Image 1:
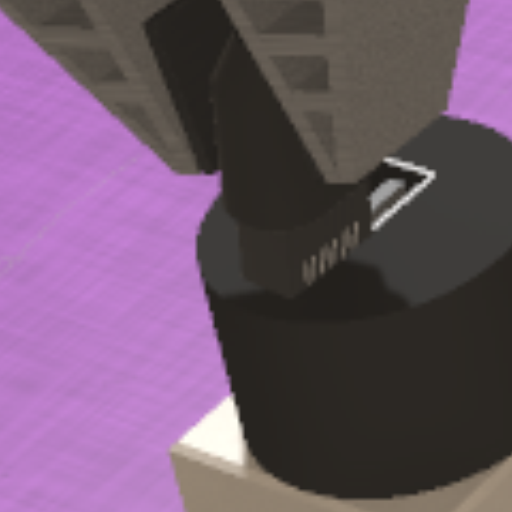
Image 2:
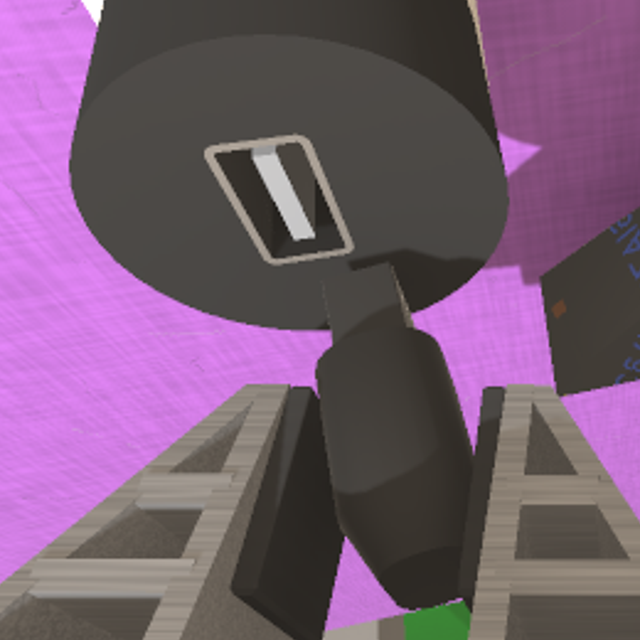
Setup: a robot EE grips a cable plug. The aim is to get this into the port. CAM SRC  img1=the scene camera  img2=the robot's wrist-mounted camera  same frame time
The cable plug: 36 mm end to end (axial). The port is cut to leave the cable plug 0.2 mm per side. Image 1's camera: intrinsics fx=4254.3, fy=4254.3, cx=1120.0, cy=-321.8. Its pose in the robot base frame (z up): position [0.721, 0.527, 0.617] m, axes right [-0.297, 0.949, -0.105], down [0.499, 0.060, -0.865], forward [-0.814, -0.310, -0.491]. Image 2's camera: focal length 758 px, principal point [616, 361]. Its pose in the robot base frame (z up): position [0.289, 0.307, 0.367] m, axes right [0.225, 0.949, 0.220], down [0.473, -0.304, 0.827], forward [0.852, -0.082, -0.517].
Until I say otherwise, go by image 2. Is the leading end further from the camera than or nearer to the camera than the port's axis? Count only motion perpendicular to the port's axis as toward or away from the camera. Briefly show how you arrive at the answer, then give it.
Image 2: leading end at [374, 311], port at [285, 204]
Image 1: leading end at [308, 257], port at [364, 202]
Let g be the gap along the axis, d the offset away from image 2's camera, and s the offset to the right in image 2
s ≈ 9.1 mm
In image 2 it looks 12.0 mm out along the axis: 0.71 g + 0.7 d - 0.05 s = 12.0
In image 1 it looks -4.8 mm out along the axis: 0.82 g - 0.25 d - 0.51 s = -4.8
Solving: g = 4.0 mm, d = 13.7 mm
=> further

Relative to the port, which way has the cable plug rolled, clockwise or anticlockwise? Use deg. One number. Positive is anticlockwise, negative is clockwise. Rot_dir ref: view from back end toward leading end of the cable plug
1

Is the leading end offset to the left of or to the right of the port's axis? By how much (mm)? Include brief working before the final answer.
Leading end at [374, 311], port at [285, 204]
Gap along the axis ≈ 4.0 mm
Pushed straight in, it lands at [372, 286]
Its miss has a component of 83.8 px to the right
Scale that way ≈ 9.16 px/mm
Offset = 83.8 / 9.16 = 9.1 mm
=> right, 9.1 mm

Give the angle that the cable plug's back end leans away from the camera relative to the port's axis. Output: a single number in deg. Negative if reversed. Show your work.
If it were straight, the cable plug would be seen about 52° from end-on
It's seen about 48° from end-on
Its back end leans 52 - 48 = 4° nearer to the camera, so its leading end points further from the camera
=> -4

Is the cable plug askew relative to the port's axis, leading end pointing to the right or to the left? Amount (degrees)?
left, 6°

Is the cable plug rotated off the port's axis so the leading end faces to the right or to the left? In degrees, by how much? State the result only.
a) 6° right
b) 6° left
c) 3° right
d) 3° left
b
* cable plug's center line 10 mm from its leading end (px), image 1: [302, 192]
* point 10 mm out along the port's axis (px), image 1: [348, 139]
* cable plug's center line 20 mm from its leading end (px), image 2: [404, 446]
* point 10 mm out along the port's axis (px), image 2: [285, 276]
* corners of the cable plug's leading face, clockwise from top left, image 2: [320, 278], [389, 259], [420, 340], [361, 357]
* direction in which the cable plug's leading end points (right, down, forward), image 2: [-0.34, -0.77, 0.55]
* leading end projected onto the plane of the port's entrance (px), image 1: [314, 283]
